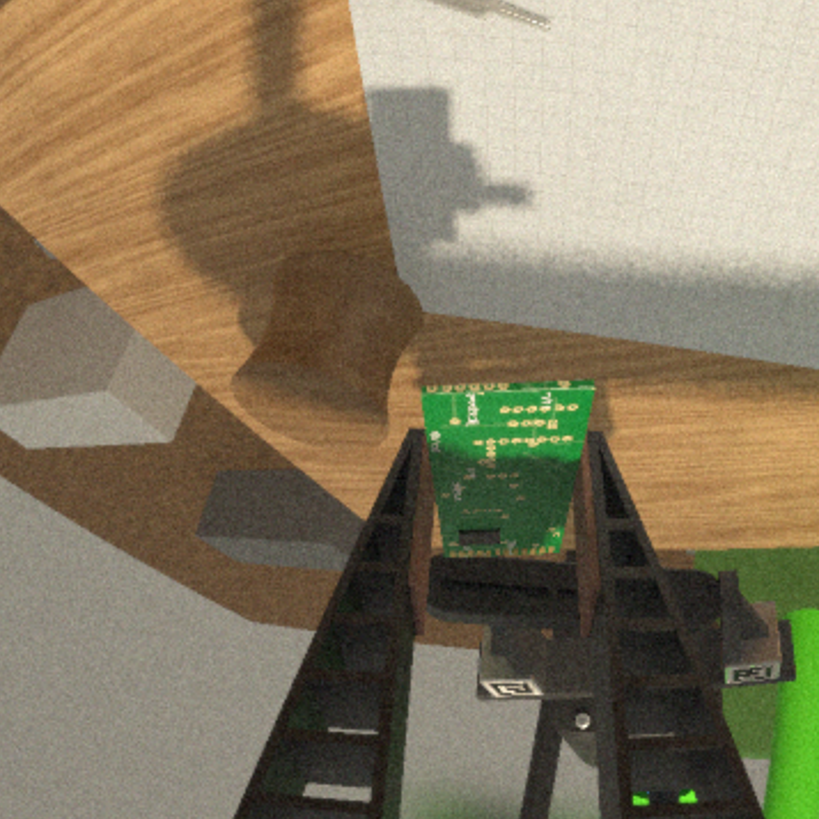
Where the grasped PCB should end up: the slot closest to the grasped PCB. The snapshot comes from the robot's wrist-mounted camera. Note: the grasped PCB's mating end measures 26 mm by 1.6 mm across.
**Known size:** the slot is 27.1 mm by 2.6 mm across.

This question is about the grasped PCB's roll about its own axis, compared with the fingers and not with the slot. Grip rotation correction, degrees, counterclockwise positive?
-4°
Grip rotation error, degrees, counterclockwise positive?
+4°
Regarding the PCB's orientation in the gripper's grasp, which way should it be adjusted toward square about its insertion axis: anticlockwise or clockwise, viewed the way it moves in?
Clockwise
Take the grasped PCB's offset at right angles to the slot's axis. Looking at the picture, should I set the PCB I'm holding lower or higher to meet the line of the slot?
lower
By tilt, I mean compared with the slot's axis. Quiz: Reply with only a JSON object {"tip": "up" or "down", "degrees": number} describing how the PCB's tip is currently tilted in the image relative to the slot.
{"tip": "down", "degrees": 7}
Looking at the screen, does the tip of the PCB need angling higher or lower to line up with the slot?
Higher
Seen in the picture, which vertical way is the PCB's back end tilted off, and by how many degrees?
Up, 7°
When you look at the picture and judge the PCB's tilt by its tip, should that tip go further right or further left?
The tip should go further left.
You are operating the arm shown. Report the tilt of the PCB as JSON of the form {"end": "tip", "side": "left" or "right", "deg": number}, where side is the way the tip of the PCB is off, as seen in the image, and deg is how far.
{"end": "tip", "side": "right", "deg": 3}
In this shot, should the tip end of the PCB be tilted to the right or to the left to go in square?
It should be tilted to the left.
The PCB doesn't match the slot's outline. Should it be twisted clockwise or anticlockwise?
clockwise
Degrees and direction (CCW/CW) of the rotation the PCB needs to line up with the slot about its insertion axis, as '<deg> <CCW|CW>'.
7 CW
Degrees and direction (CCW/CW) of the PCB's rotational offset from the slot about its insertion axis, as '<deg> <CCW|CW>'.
7 CCW
